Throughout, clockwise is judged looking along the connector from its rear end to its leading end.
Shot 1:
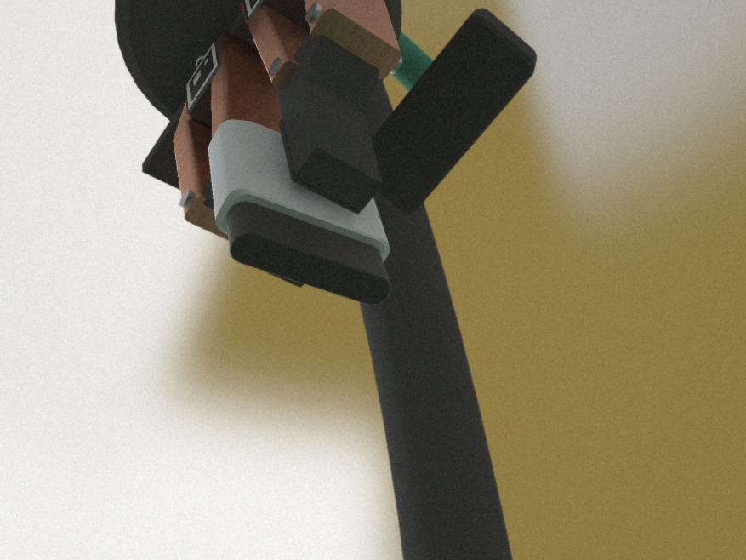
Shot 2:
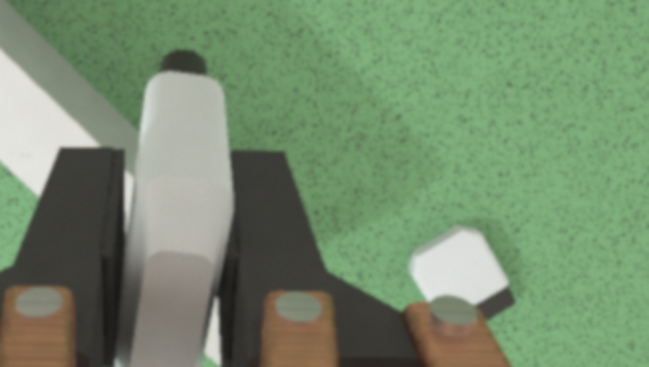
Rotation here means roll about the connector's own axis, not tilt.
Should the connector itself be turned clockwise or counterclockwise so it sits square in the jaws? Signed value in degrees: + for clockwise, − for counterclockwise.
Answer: -6.9
